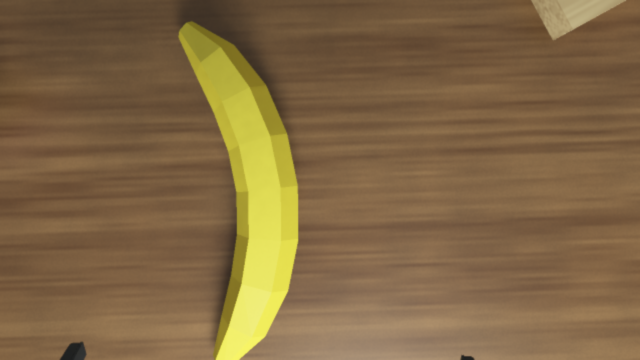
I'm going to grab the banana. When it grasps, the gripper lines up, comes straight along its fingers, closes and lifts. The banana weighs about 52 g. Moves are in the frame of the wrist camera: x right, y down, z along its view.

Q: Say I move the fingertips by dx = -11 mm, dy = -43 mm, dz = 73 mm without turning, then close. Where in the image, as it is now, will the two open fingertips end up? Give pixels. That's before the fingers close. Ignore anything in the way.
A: (139, 193) and (388, 202)

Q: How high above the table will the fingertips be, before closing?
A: 9 mm

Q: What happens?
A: It's held firmly, and lifts cleanly.

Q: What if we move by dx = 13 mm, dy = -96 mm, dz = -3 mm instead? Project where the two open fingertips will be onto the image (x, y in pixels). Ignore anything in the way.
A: (124, 15) and (505, 31)
